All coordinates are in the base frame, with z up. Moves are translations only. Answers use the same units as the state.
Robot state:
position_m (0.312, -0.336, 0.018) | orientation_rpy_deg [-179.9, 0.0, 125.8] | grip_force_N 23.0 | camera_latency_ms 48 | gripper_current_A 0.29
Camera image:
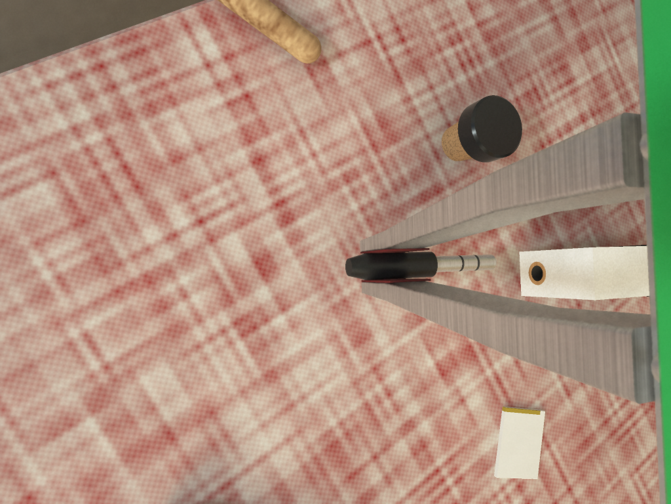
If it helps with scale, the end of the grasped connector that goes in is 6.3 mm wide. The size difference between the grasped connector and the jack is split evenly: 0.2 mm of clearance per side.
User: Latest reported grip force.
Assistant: 23.0 N
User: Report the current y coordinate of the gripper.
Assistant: -0.336 m
